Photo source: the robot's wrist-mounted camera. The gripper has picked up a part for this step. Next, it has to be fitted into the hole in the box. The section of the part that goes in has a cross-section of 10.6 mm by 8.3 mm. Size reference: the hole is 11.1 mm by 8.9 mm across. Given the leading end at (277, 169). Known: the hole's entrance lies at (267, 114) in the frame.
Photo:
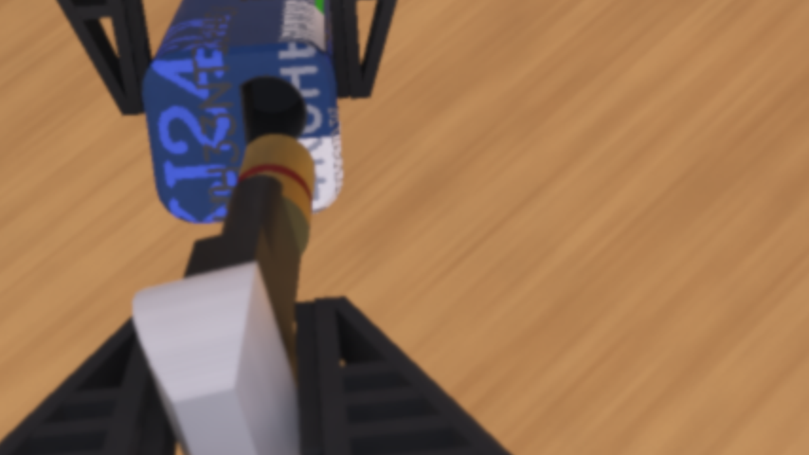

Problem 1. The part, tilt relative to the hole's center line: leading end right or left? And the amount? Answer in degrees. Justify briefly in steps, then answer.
Leading end at (277, 169)
50 mm back along its center line: (244, 345)
If it were straight, that would be at (261, 343)
The difference has a component of 17.5 px left
At about 10.23 px/mm, that's 17.5 / 10.23 = 1.7 mm
Its tail end leans asin(1.7 / 50) = 2° that way, so its leading end points right
Answer: right, 2°
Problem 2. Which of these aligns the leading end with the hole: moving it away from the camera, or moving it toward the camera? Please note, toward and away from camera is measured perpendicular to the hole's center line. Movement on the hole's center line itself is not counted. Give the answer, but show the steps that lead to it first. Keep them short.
Leading end at (277, 169), hole at (267, 114)
Gap along the axis ≈ 16.0 mm
Pushed straight in, it lands at (280, 133)
Its miss has a component of 17.4 px away from the camera
Scale that way ≈ 6.41 px/mm
Offset = 17.4 / 6.41 = 2.7 mm
Answer: toward
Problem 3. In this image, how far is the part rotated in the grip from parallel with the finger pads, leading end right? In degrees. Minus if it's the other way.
4
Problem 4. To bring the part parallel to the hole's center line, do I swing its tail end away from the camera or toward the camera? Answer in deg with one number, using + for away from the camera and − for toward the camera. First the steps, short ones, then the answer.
If it were straight, the part would be seen about 20° from end-on
It's seen about 21° from end-on
Its tail end leans 21 - 20 = 1° away from the camera, so its leading end points toward the camera
Answer: -1
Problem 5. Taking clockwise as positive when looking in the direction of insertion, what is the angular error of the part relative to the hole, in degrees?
-10°
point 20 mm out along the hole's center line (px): (261, 159)
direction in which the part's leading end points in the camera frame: [-0.03, -0.37, 0.93]
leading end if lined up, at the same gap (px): (263, 149)
